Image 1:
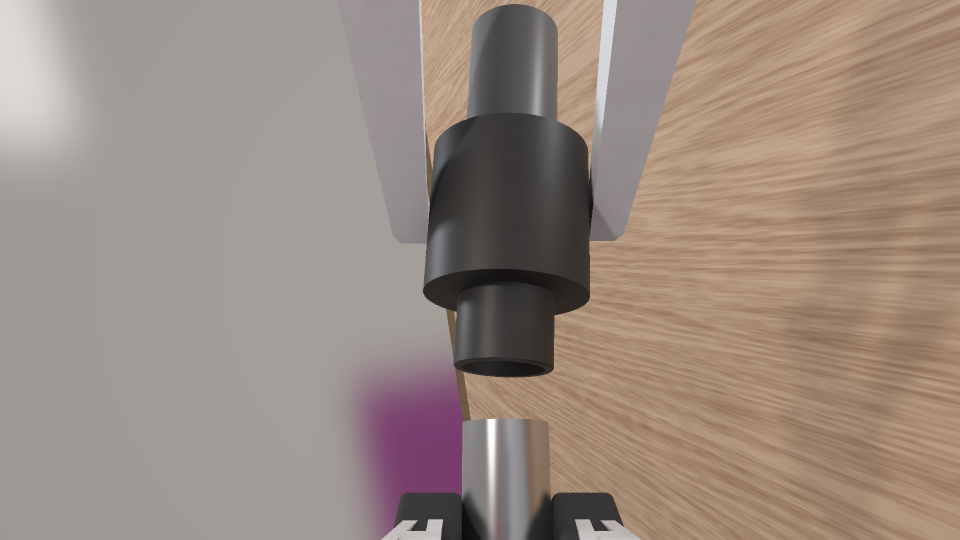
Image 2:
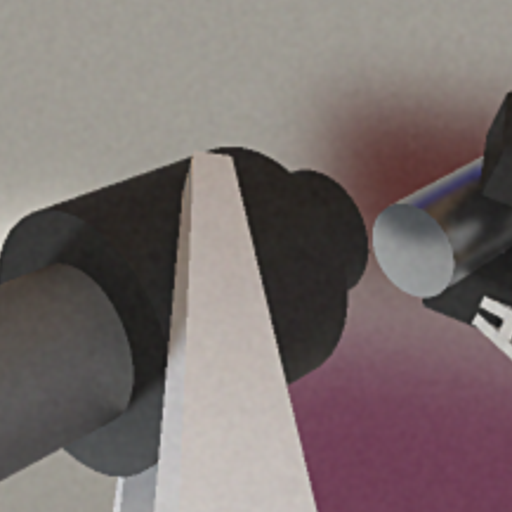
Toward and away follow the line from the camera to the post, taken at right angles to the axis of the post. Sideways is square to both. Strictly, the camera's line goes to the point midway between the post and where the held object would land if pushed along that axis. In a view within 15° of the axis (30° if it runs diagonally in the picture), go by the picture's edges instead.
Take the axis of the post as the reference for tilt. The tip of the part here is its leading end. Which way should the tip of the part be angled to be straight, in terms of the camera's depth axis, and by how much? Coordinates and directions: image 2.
Toward the camera, 2°
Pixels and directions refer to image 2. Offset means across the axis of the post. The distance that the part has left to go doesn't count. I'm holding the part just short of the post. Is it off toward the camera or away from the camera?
It's off away from the camera.
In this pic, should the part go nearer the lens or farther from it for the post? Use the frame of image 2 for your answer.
Nearer
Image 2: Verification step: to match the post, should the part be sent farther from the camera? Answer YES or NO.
NO
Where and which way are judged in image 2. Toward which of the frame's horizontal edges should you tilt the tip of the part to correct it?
Toward the top edge
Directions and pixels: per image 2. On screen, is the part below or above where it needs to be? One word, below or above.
above
